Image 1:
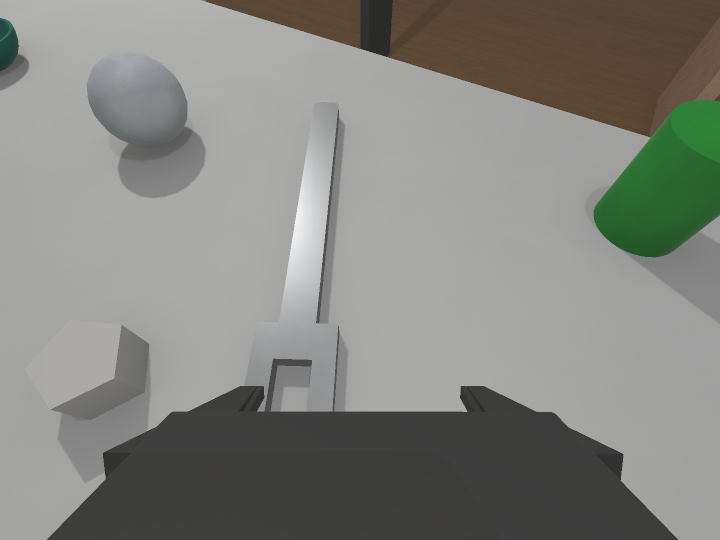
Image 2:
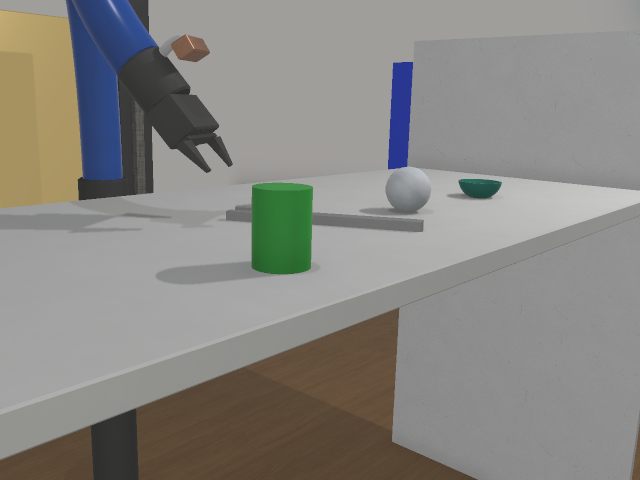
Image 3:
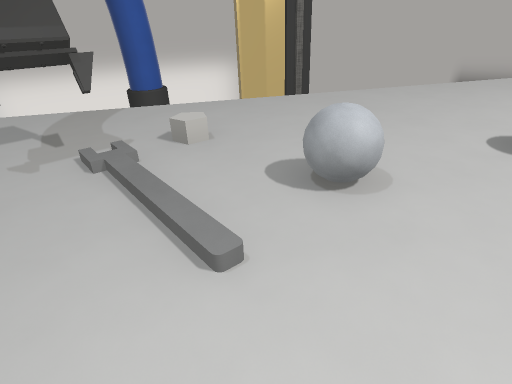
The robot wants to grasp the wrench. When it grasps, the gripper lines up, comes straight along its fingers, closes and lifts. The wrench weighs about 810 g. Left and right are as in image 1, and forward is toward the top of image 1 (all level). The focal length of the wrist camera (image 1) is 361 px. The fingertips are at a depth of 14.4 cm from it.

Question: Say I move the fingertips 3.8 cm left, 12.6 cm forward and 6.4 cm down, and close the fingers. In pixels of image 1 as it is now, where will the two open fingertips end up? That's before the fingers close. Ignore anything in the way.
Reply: (255, 235) and (362, 235)

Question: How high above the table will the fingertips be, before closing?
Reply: 1.2 cm

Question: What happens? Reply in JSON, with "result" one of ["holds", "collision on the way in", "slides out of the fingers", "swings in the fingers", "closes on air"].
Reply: {"result": "holds"}
